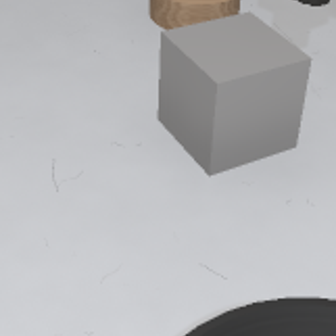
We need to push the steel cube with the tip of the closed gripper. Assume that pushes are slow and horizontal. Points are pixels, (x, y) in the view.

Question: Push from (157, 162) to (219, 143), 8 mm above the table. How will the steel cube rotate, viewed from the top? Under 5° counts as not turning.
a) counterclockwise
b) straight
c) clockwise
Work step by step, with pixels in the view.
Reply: In the view, it goes mostly right.
The center of mass is at (230, 90). Projected to the push's height, it's at (227, 121).
The push's line passes below the center of mass.
Pushing right, below the center of mass, turns it counterclockwise.
Answer: a
